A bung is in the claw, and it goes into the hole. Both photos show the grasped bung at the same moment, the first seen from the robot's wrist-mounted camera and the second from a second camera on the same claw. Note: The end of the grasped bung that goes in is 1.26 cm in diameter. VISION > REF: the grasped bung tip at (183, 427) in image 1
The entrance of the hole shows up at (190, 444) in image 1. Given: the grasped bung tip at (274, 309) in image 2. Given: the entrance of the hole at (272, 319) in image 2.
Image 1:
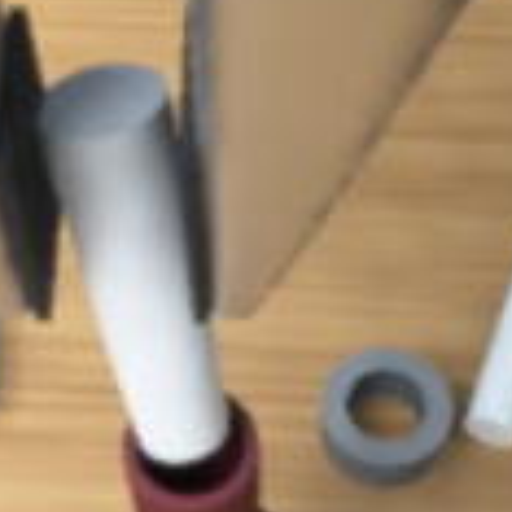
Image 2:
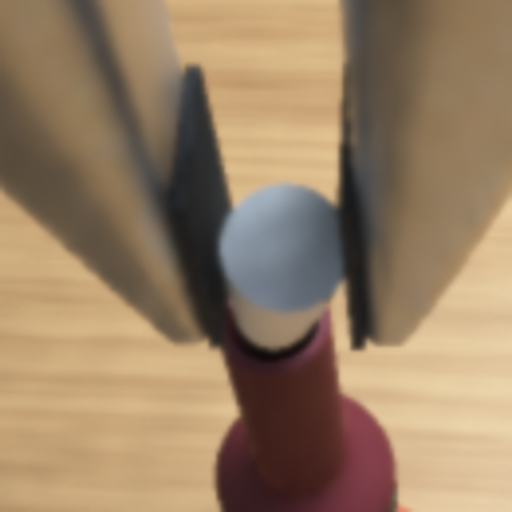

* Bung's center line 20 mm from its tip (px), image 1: (150, 295)
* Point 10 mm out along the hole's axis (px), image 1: (185, 408)
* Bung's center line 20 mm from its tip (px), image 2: (278, 286)
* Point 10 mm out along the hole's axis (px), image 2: (265, 284)
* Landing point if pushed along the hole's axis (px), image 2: (276, 322)
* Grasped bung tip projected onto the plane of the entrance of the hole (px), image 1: (185, 441)
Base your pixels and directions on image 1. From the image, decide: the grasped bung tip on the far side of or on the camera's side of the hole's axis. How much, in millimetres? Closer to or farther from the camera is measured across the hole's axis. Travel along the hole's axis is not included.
0.5 mm to the far side
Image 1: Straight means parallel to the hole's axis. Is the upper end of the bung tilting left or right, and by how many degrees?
Left, 5 degrees
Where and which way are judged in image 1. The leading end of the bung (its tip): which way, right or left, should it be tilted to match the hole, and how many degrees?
Left, 5°
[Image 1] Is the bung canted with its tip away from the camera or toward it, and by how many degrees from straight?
Tip toward the camera, 21°
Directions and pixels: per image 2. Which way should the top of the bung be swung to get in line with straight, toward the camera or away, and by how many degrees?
Away from the camera, 22°
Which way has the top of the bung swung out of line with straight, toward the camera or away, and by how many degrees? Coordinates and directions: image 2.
Toward the camera, 22°
